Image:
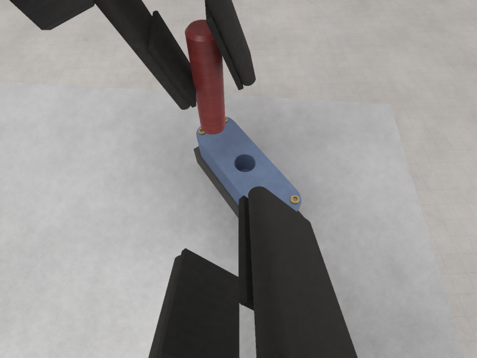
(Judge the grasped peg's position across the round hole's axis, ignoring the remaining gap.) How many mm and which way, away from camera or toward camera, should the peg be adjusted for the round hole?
6.3 mm away from the camera.

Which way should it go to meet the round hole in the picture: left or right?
Right
